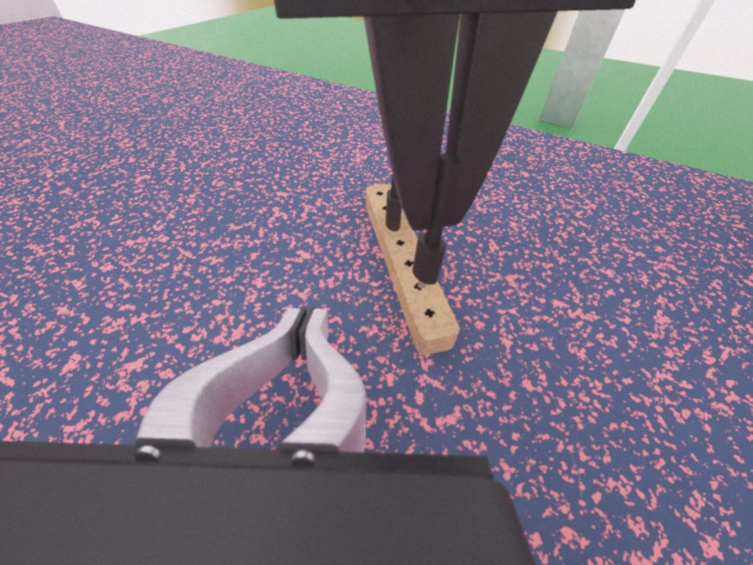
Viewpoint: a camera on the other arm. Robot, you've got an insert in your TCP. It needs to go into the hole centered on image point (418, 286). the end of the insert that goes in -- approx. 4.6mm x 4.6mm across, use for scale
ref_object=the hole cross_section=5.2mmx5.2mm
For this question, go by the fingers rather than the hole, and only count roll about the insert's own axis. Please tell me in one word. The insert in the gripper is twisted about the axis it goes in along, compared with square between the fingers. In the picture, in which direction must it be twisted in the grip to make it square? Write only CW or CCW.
CW
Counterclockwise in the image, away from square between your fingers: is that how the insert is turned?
Yes
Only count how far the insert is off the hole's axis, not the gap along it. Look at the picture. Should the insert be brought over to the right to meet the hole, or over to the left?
left
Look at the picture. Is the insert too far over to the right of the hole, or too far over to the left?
right
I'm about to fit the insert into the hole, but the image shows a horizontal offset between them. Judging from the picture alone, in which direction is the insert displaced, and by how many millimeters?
Right, 1.7 mm.
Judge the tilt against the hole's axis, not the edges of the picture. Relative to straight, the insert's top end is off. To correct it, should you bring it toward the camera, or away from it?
away
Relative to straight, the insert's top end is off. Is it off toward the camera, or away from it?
toward
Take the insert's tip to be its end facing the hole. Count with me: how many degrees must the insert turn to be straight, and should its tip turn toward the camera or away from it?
2 degrees, toward the camera.
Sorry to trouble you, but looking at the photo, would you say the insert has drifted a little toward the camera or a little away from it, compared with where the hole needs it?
toward
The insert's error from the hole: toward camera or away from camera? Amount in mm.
Toward camera, 7.8 mm.
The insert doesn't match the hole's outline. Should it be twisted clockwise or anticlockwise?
clockwise
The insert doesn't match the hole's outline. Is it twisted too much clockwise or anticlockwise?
anticlockwise
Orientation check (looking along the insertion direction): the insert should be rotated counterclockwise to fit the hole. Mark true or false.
False
